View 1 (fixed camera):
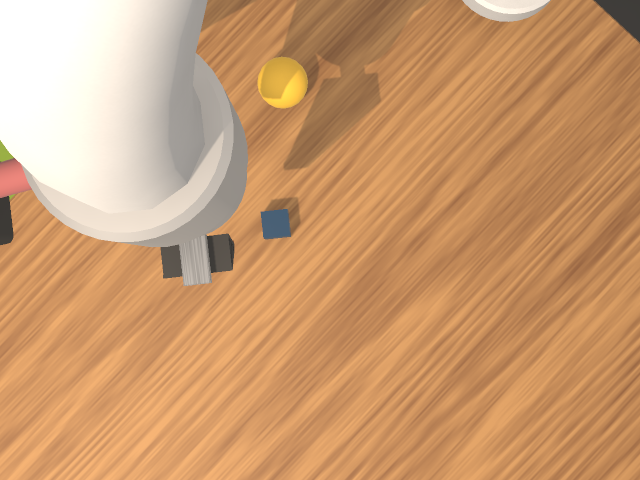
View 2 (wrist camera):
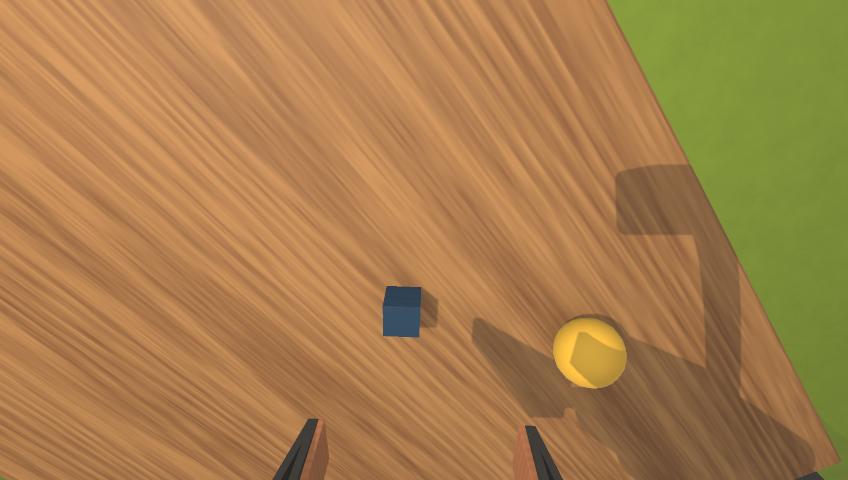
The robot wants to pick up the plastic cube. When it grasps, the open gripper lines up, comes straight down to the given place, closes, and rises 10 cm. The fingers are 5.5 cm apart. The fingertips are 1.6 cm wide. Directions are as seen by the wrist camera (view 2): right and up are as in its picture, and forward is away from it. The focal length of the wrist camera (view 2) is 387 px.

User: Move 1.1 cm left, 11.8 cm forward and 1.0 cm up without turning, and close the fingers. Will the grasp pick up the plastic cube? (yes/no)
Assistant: yes
